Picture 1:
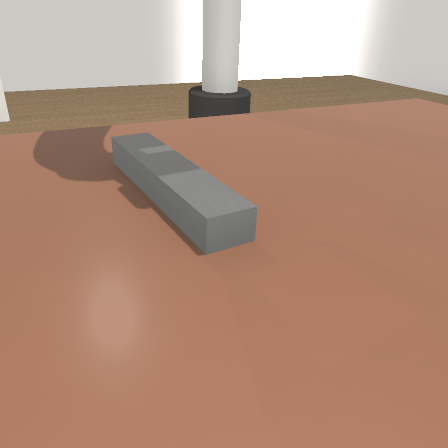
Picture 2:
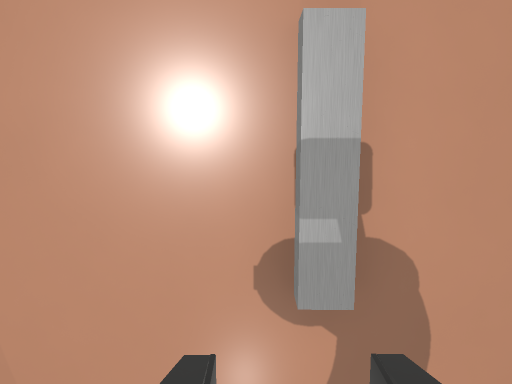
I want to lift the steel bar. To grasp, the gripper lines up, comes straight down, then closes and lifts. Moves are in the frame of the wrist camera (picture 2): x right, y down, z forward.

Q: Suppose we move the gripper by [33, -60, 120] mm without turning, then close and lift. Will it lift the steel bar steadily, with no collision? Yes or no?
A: Yes

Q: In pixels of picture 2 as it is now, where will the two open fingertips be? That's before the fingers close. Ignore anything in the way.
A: [292, 175] and [362, 175]

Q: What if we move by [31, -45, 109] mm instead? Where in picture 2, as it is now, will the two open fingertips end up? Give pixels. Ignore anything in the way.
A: [290, 201] and [364, 201]

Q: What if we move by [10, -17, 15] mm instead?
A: [253, 296] and [386, 295]
